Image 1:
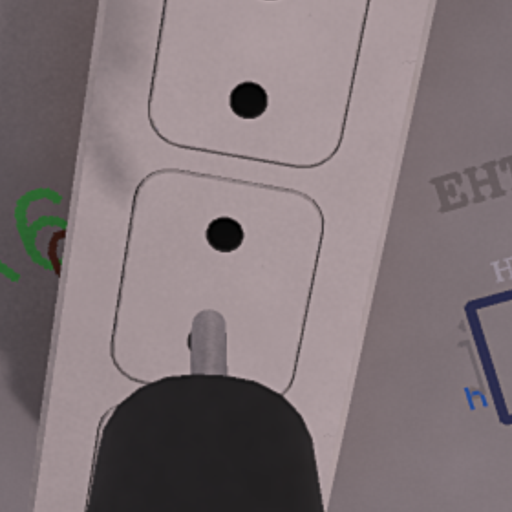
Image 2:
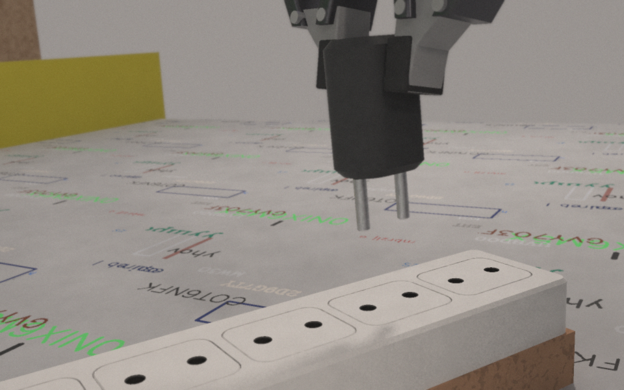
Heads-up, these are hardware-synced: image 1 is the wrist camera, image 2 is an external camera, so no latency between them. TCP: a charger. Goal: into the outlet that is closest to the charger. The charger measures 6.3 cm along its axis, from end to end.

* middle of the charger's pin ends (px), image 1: (204, 390)
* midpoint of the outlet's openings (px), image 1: (215, 289)
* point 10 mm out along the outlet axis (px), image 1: (211, 322)
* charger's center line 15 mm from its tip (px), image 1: (203, 469)
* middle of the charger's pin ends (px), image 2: (384, 224)
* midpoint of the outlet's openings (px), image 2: (389, 301)
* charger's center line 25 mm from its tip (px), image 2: (378, 152)
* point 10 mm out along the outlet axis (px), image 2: (388, 274)
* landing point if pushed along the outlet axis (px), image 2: (386, 302)
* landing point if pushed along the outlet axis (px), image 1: (216, 282)
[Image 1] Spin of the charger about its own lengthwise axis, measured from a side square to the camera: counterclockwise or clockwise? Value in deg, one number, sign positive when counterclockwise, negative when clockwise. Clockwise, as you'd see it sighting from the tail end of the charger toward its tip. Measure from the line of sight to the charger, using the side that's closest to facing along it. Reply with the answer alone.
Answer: -2.5
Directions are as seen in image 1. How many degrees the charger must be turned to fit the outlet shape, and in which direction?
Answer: 6.0° clockwise
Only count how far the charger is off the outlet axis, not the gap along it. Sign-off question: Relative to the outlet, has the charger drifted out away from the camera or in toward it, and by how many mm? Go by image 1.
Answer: In toward the camera, 1 mm
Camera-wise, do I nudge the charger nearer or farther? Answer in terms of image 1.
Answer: farther
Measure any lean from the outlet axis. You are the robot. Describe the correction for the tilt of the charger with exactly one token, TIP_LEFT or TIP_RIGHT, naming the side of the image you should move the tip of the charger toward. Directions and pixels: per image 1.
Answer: TIP_RIGHT
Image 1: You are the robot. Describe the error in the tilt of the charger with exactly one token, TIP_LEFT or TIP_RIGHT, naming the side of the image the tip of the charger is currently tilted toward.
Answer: TIP_LEFT
